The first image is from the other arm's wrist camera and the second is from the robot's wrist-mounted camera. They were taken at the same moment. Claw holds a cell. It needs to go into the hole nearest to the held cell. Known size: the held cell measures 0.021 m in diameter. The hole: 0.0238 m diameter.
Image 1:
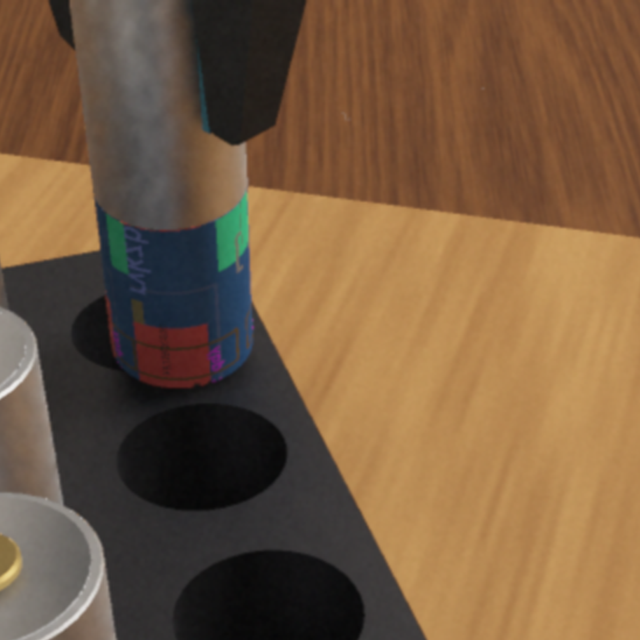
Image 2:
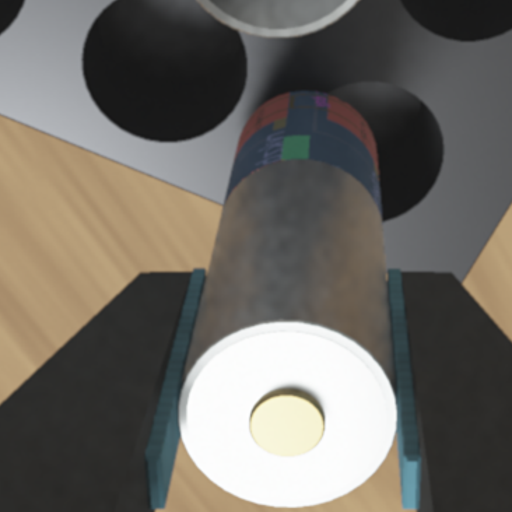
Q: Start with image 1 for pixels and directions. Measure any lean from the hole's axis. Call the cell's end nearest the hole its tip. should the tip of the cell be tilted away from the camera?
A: no

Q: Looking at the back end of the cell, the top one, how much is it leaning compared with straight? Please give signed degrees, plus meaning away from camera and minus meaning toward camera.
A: -6°

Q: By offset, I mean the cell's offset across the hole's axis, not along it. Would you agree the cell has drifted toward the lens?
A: Yes

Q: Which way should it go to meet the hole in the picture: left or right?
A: Left
